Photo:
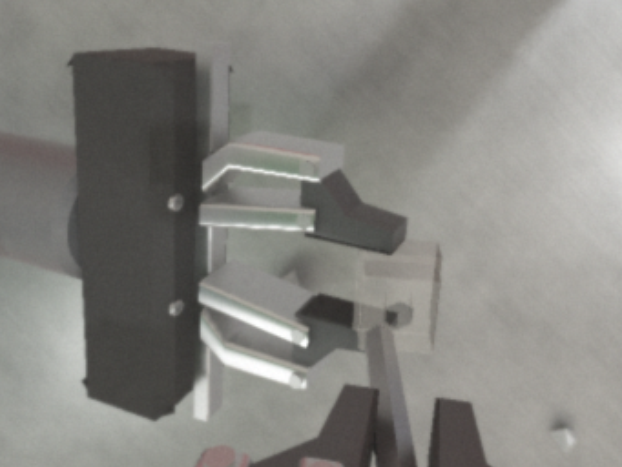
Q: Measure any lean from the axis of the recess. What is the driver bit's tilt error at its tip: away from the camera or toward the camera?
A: The tip is off by 3° away from the camera.

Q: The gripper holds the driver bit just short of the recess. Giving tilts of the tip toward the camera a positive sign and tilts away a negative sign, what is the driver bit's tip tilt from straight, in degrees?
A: -3°

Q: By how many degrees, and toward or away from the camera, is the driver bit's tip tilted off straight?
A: 3 degrees, away from the camera.

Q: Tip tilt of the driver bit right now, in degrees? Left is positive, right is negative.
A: +3°

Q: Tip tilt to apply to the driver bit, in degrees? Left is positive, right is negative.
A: -3°

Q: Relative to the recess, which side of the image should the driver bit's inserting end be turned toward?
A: Right

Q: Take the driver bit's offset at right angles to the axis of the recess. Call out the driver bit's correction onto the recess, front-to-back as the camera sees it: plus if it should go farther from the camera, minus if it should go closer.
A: +1 mm

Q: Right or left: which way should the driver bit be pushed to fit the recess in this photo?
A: It should be pushed to the right.

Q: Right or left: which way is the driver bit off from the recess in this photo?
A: It's off to the left.
